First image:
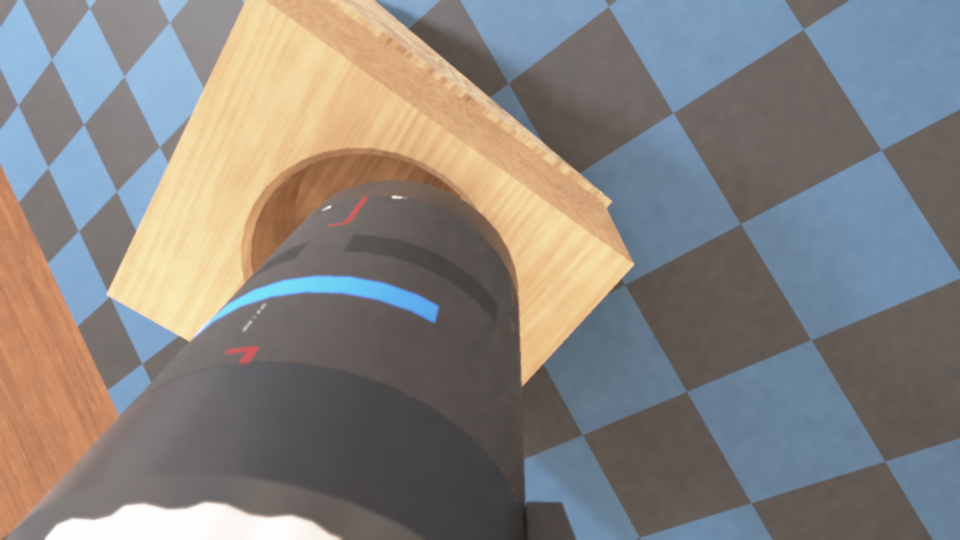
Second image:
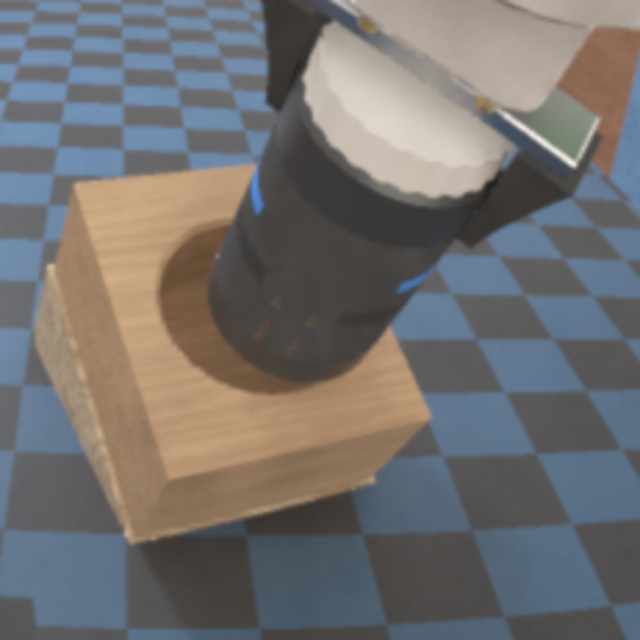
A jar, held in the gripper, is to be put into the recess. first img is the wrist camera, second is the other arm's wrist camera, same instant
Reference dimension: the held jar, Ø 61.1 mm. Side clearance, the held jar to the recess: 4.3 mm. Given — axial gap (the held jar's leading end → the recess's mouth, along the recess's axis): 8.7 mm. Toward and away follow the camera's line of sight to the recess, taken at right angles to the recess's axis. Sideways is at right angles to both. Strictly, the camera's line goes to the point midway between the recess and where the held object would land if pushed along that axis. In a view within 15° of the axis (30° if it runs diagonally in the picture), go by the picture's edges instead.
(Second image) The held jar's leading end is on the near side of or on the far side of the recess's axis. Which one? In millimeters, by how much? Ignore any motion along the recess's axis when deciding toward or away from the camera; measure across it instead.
0.4 mm to the near side
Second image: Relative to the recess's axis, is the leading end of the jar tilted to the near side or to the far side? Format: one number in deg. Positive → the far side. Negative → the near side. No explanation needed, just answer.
1
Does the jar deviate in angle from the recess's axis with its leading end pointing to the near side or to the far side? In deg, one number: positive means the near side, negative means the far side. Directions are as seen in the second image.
-1
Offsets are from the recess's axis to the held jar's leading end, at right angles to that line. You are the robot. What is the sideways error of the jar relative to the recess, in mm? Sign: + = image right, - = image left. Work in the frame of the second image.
+10.8 mm
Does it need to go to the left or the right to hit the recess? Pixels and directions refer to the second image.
left
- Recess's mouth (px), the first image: [370, 278]
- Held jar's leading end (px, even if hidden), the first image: [403, 289]
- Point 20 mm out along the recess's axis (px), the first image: [353, 312]
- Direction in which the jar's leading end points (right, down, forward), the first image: [0.05, -0.43, 0.90]
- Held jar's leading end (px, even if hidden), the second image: [292, 305]
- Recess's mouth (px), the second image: [257, 302]
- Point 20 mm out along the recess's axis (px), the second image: [275, 270]
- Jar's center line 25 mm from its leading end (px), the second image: [316, 264]
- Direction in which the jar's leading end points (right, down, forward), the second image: [-0.19, 0.58, 0.79]
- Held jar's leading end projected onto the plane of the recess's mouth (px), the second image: [284, 319]
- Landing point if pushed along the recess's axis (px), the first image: [408, 275]
